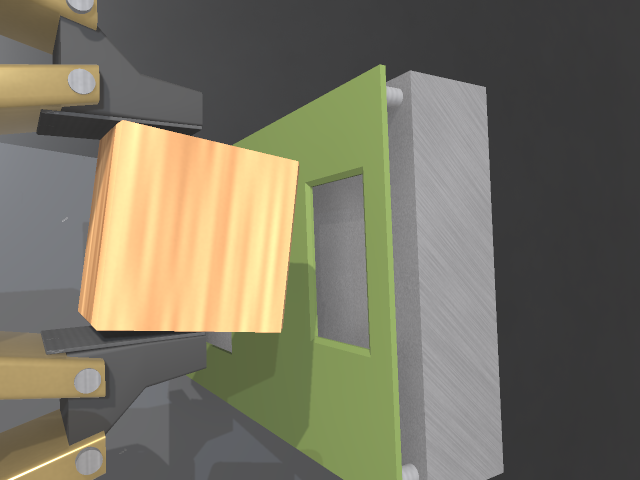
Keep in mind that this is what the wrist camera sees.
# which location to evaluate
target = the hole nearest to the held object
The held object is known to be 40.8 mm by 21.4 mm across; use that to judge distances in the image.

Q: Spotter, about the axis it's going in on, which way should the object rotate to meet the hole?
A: Counterclockwise

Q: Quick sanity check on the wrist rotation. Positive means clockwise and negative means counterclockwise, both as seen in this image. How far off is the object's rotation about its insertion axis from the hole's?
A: 3°

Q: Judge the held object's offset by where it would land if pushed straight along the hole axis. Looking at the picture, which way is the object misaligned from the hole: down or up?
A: Up

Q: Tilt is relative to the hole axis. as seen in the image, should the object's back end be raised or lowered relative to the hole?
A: it should be lowered.

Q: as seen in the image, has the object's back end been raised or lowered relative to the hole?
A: it's been raised.

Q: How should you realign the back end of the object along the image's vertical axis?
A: Tilt it down

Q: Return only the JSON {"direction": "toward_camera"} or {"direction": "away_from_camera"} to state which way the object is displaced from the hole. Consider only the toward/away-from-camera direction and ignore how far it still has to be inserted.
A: {"direction": "toward_camera"}

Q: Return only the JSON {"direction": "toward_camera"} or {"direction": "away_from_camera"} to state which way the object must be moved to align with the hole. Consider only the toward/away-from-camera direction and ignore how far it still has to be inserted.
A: {"direction": "away_from_camera"}

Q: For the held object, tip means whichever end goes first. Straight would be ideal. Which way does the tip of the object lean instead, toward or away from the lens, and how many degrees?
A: Away from the lens, 2°

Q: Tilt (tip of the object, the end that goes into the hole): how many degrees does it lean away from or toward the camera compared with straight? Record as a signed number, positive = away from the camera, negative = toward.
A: 2°

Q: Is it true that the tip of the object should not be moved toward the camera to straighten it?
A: No
